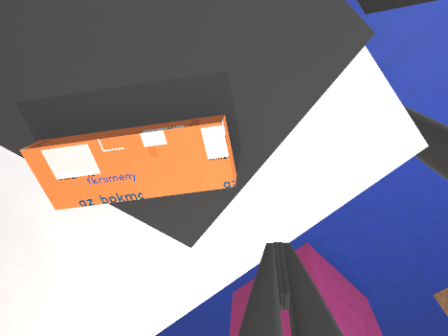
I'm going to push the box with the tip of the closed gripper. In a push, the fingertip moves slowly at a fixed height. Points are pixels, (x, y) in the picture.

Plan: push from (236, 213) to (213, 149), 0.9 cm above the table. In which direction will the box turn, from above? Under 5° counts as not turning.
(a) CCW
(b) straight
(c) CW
a
